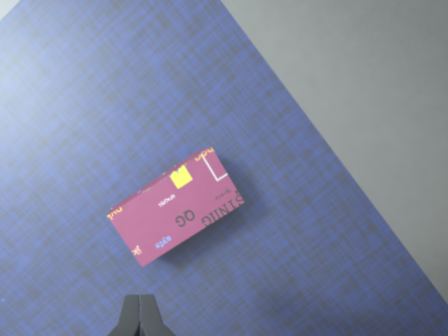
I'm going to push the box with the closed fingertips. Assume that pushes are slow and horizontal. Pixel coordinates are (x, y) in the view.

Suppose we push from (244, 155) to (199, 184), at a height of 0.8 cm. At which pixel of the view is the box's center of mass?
(172, 205)

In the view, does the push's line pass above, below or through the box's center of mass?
Through it

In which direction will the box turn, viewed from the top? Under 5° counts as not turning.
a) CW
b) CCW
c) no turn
c
